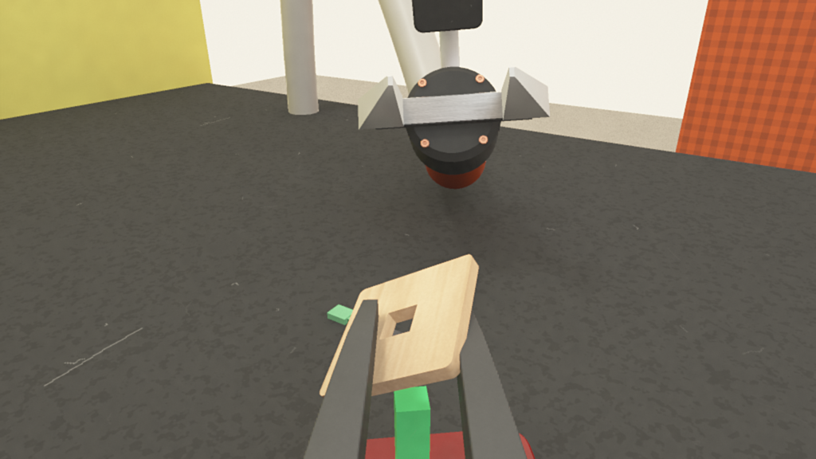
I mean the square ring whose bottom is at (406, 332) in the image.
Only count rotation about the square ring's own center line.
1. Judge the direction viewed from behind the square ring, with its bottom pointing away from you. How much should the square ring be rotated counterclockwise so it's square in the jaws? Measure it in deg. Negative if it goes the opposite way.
14
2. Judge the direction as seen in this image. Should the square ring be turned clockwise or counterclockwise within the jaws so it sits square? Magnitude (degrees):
14 degrees counterclockwise
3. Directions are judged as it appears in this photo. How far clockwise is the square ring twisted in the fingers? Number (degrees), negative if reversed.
14
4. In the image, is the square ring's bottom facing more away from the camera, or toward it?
Away
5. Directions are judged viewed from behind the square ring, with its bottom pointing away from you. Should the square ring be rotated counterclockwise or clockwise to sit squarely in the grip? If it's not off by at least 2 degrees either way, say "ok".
Counterclockwise
